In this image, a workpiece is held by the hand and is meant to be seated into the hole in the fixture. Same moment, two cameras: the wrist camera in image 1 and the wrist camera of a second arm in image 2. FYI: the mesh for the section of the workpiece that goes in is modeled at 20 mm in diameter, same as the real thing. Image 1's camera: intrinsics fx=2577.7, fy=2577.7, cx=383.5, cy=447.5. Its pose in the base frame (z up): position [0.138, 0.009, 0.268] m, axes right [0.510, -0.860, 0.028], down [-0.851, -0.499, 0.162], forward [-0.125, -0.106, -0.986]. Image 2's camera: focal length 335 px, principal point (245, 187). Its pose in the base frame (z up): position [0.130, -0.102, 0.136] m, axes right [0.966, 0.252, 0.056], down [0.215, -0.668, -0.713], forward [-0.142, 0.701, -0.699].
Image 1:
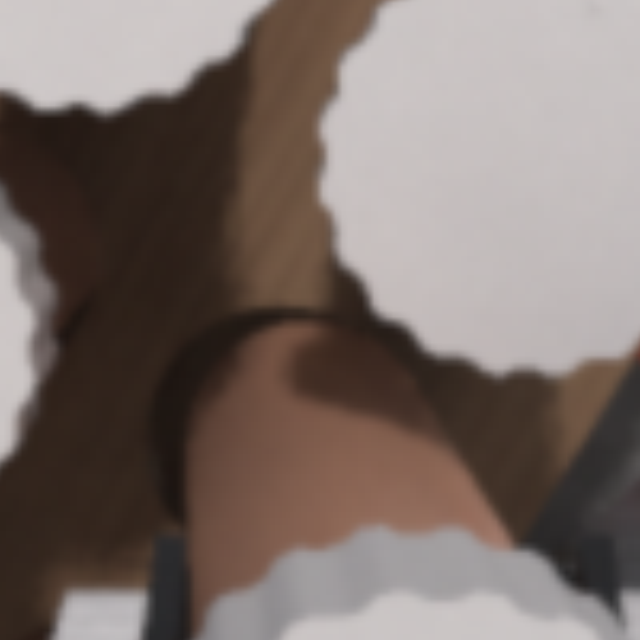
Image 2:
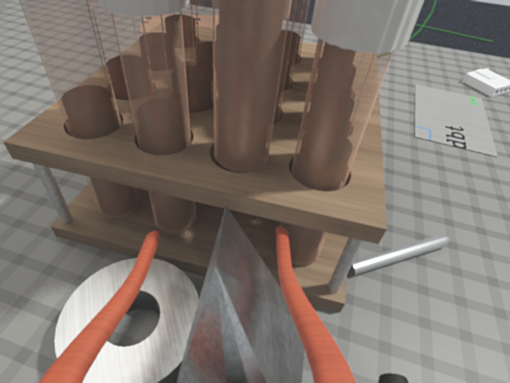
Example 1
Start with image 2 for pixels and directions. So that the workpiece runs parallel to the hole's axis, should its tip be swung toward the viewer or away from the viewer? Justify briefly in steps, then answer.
Tip at (241, 155)
50 mm back along its center line: (251, 11)
If it were straight, that would be at (250, 8)
The difference has a component of 2.9 px toward the viewer
At about 1.22 px/mm, that's 2.9 / 1.22 = 2.4 mm
Its tail end leans asin(2.4 / 50) = 3° that way, so its tip points away from the viewer
Answer: toward

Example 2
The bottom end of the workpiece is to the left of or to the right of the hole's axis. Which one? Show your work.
Tip at (241, 155), hole at (239, 152)
Gap along the axis ≈ 0.6 mm
Pushed straight in, it lands at (241, 156)
Its miss has a component of 2.1 px to the right
Scale that way ≈ 2.68 px/mm
Offset = 2.1 / 2.68 = 0.8 mm
Answer: right

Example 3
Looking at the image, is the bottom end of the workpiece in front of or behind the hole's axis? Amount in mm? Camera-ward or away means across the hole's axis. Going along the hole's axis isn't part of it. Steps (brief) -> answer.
Tip at (241, 155), hole at (239, 152)
Gap along the axis ≈ 0.6 mm
Pushed straight in, it lands at (241, 156)
Its miss has a component of 3.5 px toward the viewer
Scale that way ≈ 1.69 px/mm
Offset = 3.5 / 1.69 = 2.1 mm
Answer: in front, 2.1 mm
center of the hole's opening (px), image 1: (281, 440)
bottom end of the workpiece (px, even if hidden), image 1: (308, 440)
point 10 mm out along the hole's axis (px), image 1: (280, 460)
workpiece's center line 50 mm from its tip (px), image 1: (345, 571)
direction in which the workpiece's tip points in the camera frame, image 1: [-0.08, -0.17, 0.98]
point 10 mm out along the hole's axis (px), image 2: (240, 130)
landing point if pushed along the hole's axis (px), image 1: (308, 439)
